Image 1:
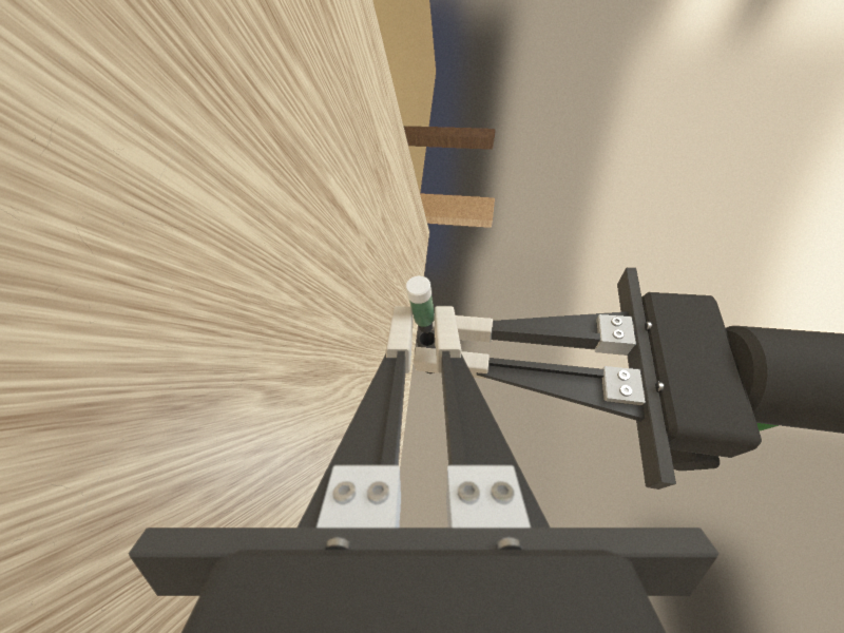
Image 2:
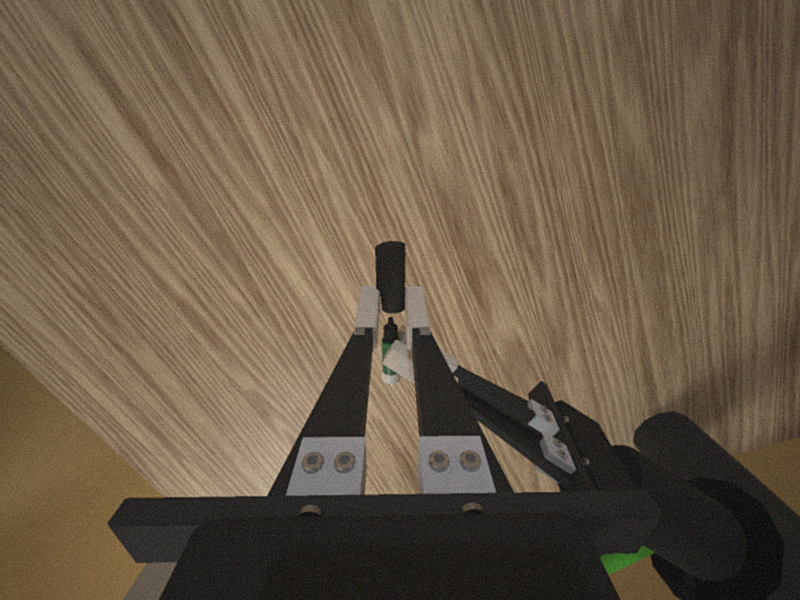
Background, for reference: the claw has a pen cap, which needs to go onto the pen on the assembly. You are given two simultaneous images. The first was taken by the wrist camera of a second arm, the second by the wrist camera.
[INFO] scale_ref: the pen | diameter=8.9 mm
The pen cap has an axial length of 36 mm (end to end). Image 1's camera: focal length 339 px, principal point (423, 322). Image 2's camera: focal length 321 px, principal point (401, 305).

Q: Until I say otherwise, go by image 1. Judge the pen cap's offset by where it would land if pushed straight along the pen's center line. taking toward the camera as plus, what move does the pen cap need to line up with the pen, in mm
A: -1.4 mm
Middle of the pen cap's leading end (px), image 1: (427, 338)
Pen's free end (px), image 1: (427, 331)
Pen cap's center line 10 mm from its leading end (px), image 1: (428, 346)
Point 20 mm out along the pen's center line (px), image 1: (430, 347)
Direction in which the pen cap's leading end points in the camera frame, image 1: [-0.08, -0.53, -0.84]
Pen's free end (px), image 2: (390, 317)
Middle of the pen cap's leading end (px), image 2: (393, 308)
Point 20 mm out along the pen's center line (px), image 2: (390, 284)
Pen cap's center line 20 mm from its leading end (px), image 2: (392, 274)
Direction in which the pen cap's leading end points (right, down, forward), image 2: [0.00, 0.91, 0.42]
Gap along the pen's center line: 5.7 mm
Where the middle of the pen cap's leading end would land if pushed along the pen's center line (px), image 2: (393, 317)
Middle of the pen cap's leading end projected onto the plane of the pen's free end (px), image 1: (426, 333)
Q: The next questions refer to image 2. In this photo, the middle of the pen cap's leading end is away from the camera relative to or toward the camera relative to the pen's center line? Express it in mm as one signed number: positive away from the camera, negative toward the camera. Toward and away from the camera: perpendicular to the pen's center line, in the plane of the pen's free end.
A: 0.0
